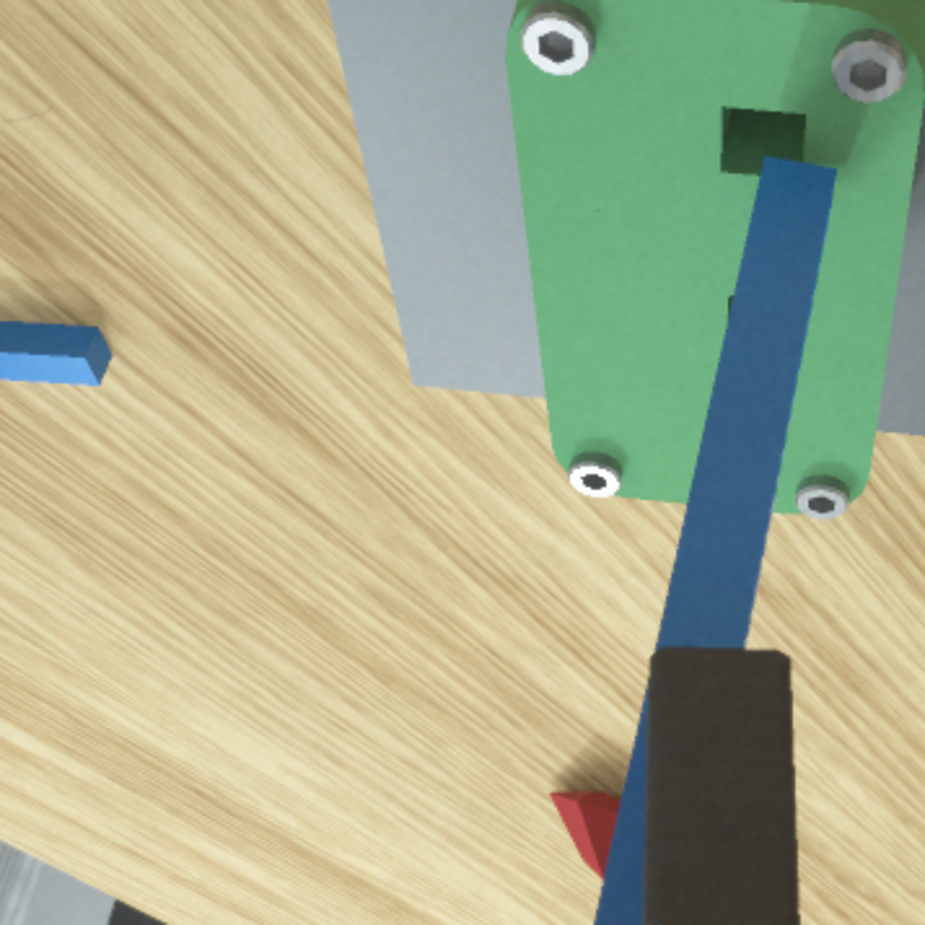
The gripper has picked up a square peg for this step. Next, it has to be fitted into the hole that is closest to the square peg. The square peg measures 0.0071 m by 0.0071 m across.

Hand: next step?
Swing the square peg's rear end 3° to the right and 5° toward the viewer, pivoting on its tip. Turn it 3° anticlockwise, as seen from its rear end. Move the square peg 4.0 mm to the left and 2.4 mm toward the viewer. Then push it straight in.
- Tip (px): (797, 188)
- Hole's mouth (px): (762, 143)
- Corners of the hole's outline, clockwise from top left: (721, 106), (806, 114), (801, 179), (720, 172)
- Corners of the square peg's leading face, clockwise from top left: (764, 155), (837, 168), (829, 218), (759, 206)
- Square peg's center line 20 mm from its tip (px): (763, 350)
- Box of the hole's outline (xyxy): [720, 106, 806, 179]
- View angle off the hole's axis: 41°
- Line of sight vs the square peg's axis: 48°
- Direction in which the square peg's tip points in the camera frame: [0.17, -0.88, 0.45]
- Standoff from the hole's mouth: 2.8 mm
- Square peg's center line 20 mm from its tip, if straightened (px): (778, 339)
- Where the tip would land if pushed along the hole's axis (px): (800, 168)
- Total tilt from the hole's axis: 6°
